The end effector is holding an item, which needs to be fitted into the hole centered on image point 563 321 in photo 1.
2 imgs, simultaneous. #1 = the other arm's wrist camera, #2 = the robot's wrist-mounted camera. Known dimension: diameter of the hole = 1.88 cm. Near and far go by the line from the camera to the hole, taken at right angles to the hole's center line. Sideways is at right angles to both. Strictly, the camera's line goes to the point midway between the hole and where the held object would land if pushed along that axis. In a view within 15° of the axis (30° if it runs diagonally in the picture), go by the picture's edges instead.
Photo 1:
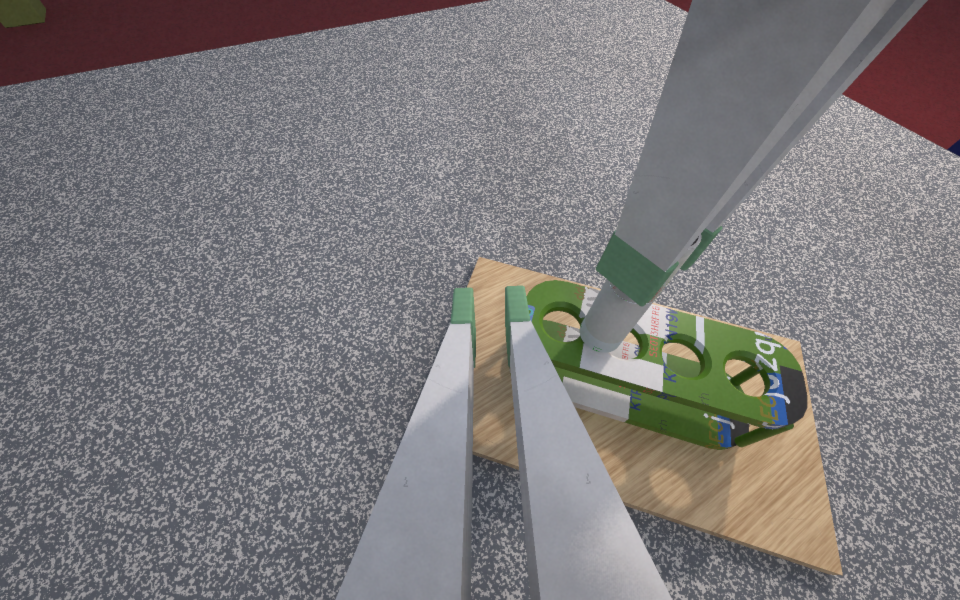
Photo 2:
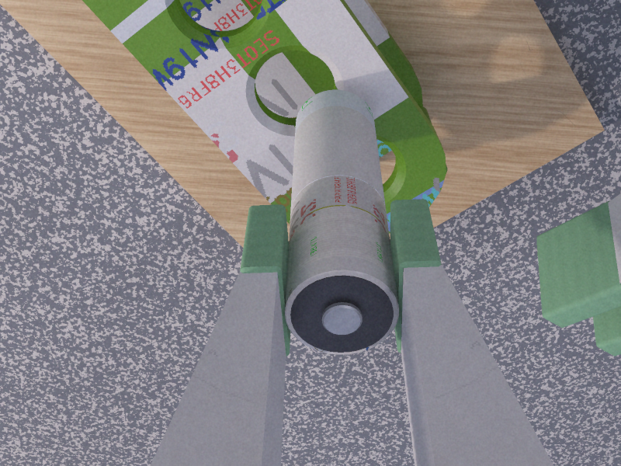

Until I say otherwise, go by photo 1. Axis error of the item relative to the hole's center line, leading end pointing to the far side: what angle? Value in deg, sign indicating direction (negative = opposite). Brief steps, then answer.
If it were straight, the item would be seen about 35° from end-on
It's seen about 37° from end-on
Its rear end leans 37 - 35 = 2° to the far side, so its leading end points to the near side
=> -2
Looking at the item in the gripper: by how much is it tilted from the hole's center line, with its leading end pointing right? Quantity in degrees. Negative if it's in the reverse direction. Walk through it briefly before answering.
Leading end at (599, 334)
20 mm back along its center line: (616, 309)
If it were straight, that would be at (615, 310)
The difference has a component of 0.5 px right
At about 2.64 px/mm, that's 0.5 / 2.64 = 0.2 mm
Its rear end leans asin(0.2 / 20) = 1° that way, so its leading end points left
=> -1
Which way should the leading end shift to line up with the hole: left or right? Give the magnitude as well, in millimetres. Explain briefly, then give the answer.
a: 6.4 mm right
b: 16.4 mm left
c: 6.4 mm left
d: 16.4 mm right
Leading end at (599, 334), hole at (563, 321)
Gap along the axis ≈ 2.8 mm
Pushed straight in, it lands at (597, 337)
Its miss has a component of 37.6 px right
Scale that way ≈ 2.29 px/mm
Offset = 37.6 / 2.29 = 16.4 mm
=> b
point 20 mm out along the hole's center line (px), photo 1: (574, 297)
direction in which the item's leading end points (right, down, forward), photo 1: [-0.06, 0.57, 0.82]
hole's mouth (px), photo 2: (360, 173)
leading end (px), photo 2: (334, 125)
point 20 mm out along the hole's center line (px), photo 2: (368, 219)
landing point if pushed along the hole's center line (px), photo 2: (334, 119)
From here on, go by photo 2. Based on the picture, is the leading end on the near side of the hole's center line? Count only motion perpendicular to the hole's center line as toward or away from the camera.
yes
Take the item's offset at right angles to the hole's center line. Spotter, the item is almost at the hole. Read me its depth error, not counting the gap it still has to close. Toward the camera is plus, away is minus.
+15.8 mm
